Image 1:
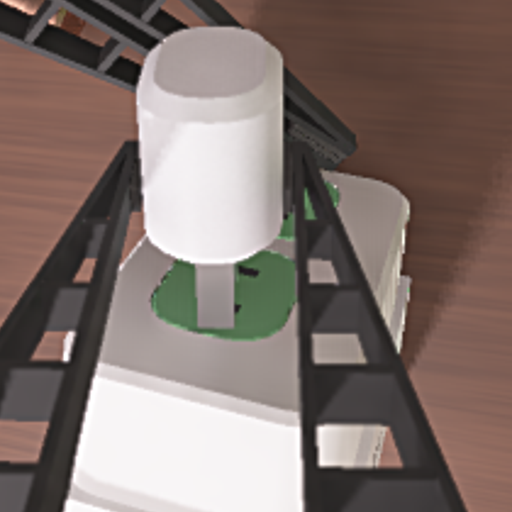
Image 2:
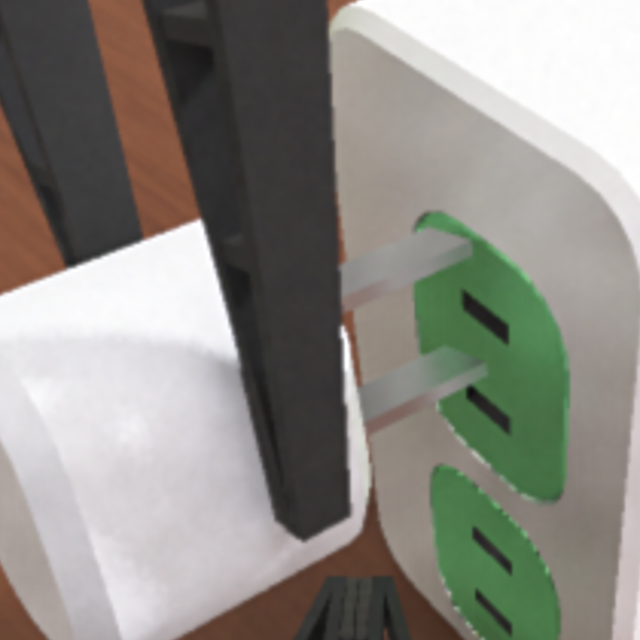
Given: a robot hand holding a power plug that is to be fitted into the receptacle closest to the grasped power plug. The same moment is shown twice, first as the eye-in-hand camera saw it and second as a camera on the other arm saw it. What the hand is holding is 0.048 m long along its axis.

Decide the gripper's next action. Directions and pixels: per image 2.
Tilt the power plug's rear end 2 degrees toward the bottom of the picture and 7 degrees further from the camera, pivoting on its leading end. Twist it 15 degrees clockwise, as seen from its rear end. Shift the power plug 6.8 mm toward the bottom of the picture and 6.5 mm further from the camera. Then guide it straight in.
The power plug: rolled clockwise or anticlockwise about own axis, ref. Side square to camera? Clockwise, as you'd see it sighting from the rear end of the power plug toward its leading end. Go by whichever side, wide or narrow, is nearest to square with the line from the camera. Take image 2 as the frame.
Clockwise
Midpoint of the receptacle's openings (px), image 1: [229, 286]
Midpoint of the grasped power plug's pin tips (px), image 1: [218, 303]
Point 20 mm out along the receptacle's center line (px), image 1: [237, 193]
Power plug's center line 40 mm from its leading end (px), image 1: [212, 106]
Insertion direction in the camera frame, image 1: [-0.07, 0.93, 0.35]
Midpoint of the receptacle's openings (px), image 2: [486, 364]
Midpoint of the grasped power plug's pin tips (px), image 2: [461, 300]
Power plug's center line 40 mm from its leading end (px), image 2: [96, 470]
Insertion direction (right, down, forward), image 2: [0.81, -0.47, 0.34]
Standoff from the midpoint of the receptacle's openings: 2.5 mm
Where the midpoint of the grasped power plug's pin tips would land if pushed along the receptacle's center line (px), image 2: [481, 290]
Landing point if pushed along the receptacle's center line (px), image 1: [217, 314]
